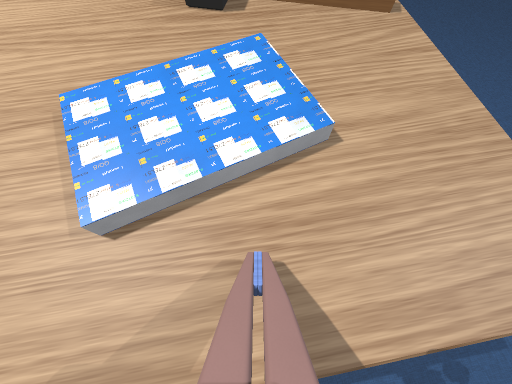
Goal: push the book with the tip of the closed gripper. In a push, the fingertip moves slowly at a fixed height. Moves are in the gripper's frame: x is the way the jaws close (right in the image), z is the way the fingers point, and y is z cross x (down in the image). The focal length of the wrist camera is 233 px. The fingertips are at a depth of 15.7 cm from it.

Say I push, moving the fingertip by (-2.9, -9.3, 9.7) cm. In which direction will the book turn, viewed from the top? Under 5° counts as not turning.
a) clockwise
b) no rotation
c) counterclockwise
c

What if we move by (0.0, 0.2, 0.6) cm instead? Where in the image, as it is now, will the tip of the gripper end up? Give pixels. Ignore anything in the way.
(257, 253)

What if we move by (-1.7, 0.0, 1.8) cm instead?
(235, 241)
